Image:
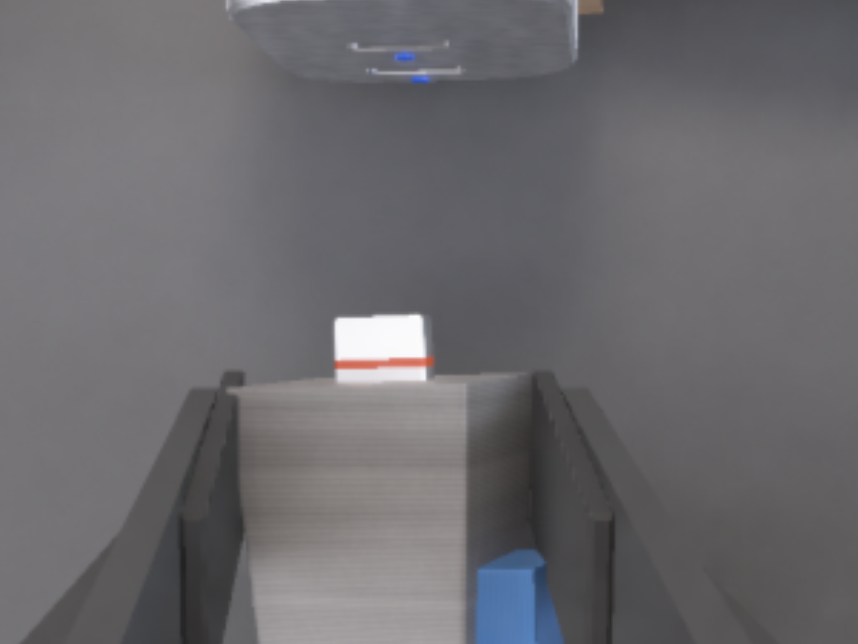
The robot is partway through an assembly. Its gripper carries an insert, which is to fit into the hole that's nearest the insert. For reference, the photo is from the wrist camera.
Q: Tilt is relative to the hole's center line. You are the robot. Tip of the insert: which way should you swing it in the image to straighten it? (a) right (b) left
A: a
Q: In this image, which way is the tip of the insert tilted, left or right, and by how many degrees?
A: Left, 2 degrees
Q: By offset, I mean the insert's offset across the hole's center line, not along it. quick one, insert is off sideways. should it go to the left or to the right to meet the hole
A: to the right
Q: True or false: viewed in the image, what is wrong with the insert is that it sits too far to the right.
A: False
